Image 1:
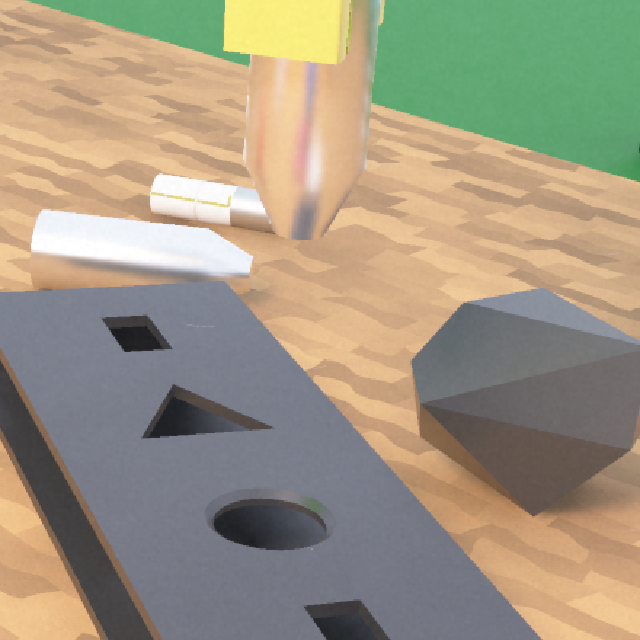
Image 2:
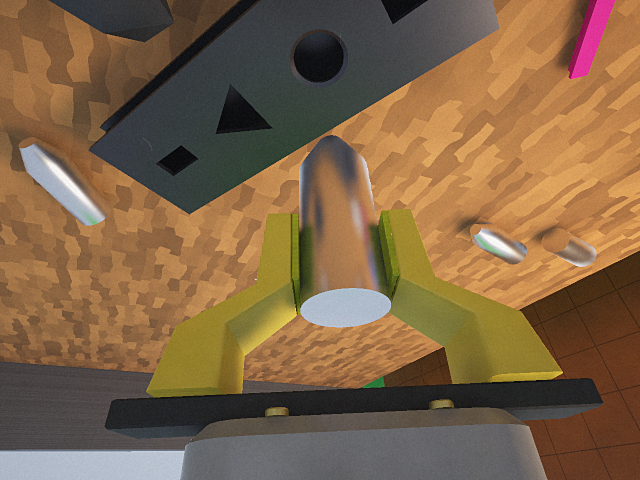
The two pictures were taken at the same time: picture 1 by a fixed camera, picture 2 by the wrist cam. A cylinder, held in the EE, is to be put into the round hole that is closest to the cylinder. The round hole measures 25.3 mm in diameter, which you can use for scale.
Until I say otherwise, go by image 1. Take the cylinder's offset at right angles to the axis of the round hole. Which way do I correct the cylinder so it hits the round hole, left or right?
left
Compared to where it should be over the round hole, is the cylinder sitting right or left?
right
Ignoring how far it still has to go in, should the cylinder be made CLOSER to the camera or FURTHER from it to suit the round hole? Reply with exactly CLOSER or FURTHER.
FURTHER
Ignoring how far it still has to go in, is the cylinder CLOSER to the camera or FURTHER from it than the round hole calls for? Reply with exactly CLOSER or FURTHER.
CLOSER
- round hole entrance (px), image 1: [270, 518]
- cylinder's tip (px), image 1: [298, 231]
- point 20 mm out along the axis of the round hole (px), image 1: [277, 436]
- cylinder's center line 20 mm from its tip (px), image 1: [306, 137]
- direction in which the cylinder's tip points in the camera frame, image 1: [-0.06, 0.92, 0.38]
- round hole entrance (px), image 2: [318, 60]
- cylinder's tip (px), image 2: [330, 146]
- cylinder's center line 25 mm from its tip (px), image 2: [335, 194]
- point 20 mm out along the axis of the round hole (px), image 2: [321, 82]
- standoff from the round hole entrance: 68 mm
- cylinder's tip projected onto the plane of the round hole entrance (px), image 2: [320, 58]
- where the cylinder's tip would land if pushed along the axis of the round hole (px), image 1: [273, 520]
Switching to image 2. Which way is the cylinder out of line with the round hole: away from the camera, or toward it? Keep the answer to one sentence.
It is out of line toward the camera.
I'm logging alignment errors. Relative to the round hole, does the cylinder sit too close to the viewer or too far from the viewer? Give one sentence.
It sits too close to the viewer.
